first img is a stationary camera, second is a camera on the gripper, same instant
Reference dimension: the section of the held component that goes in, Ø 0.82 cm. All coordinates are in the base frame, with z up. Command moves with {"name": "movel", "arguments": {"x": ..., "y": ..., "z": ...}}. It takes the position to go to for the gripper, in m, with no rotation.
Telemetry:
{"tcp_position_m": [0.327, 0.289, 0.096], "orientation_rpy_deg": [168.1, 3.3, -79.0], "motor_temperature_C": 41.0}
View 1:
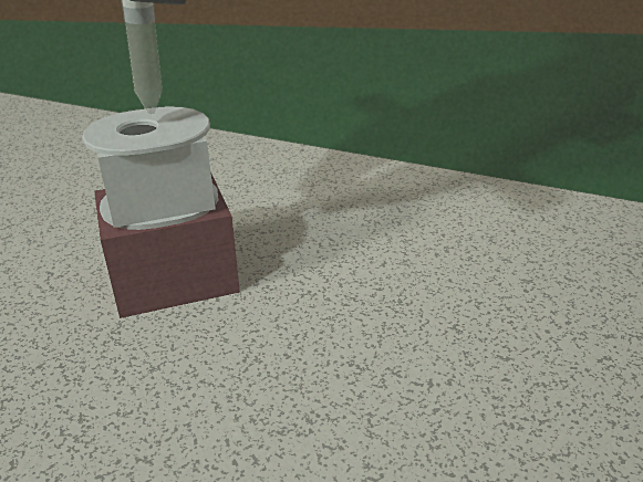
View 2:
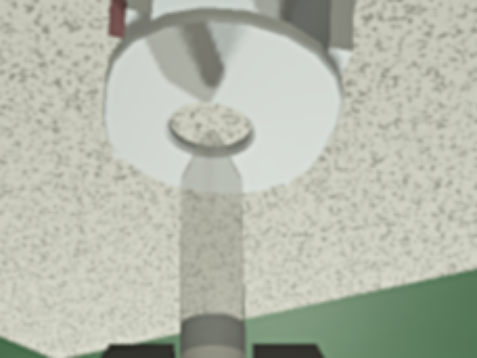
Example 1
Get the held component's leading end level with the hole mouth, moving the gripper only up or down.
{"name": "movel", "arguments": {"x": 0.327, "y": 0.289, "z": 0.092}}

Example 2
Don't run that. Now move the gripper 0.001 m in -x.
{"name": "movel", "arguments": {"x": 0.326, "y": 0.289, "z": 0.096}}
